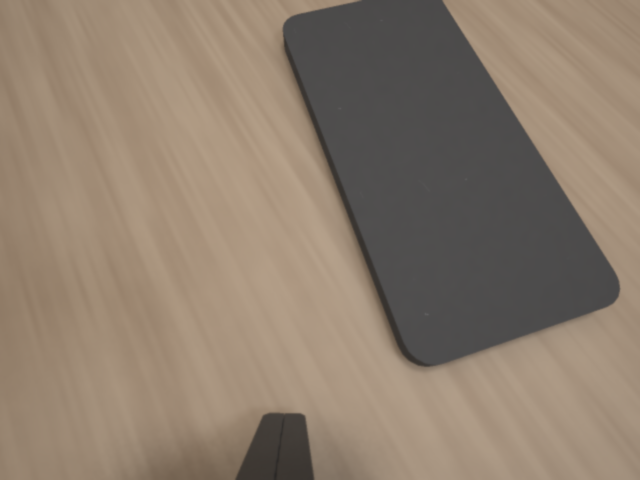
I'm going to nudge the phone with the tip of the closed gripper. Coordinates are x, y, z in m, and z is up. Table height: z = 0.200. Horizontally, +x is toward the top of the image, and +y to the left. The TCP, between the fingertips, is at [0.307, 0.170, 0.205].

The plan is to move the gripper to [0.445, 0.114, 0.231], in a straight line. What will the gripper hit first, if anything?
Nothing
